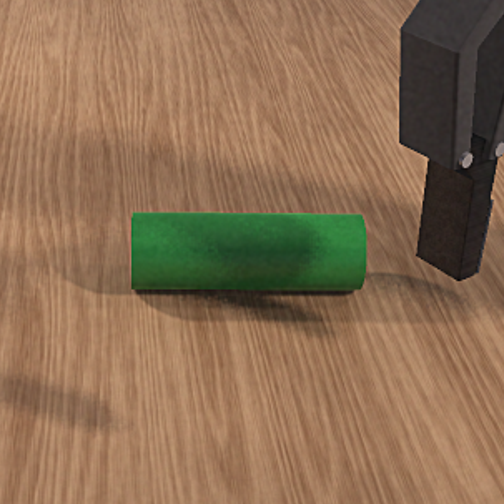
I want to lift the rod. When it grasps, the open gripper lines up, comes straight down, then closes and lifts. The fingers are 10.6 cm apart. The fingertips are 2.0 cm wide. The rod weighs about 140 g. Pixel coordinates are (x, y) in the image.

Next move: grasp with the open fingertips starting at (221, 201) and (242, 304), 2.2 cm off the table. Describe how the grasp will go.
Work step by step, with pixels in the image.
Way in: clear.
The fingers overlap it by 1.9 cm from their tips.
Width at the pads: 4.0 cm
Once gripped, the pads press on it about 5° from head-on.
Weight: about 140 g
Center of mass: (246, 251), 0.8 cm horizontally from the middle of where it's gripped
The pads can hold that.
Answer: It's held firmly, and lifts cleanly.
